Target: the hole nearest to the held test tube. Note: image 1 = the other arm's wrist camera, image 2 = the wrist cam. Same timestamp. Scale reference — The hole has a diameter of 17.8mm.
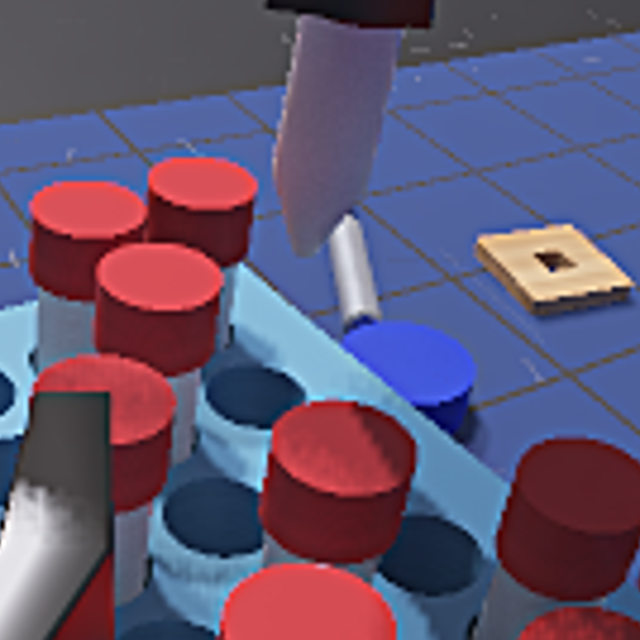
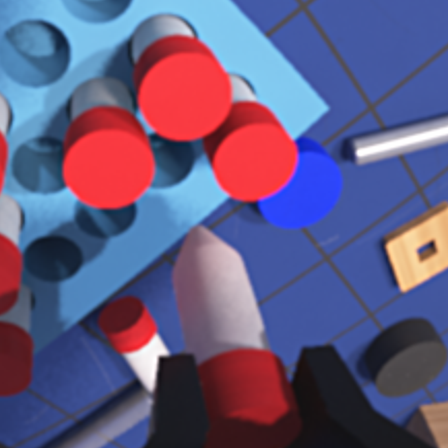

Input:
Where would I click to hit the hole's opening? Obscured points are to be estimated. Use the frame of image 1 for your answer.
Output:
(256, 396)
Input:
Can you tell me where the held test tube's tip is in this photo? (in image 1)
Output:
(303, 251)
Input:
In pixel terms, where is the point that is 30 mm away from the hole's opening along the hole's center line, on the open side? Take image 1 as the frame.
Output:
(278, 247)
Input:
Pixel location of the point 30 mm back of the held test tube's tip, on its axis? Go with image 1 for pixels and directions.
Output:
(339, 84)
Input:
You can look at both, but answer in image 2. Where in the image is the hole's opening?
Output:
(162, 160)
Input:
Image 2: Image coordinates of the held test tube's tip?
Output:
(196, 231)
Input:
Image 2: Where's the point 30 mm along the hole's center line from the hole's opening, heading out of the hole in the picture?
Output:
(180, 225)
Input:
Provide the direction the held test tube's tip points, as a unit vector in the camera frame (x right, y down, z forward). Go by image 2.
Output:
[-0.01, -0.56, 0.83]
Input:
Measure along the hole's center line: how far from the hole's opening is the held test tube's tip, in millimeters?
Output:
27.4 mm
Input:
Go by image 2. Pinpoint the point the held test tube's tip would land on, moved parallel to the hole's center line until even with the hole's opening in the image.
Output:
(178, 172)
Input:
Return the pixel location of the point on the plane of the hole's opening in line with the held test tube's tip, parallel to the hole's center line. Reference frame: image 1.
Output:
(282, 385)
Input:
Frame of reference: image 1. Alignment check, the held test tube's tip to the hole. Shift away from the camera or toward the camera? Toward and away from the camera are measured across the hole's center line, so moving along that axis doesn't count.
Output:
Toward
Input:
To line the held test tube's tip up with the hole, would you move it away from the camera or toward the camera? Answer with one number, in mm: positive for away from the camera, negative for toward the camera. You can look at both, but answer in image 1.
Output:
-4.2
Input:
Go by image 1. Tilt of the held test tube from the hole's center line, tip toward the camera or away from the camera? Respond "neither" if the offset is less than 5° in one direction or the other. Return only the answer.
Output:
neither
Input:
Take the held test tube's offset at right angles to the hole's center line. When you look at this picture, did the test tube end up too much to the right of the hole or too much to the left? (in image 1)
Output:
right
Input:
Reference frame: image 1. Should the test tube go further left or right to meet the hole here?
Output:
left
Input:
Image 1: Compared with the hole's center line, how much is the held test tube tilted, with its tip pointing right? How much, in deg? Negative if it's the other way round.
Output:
-3.4
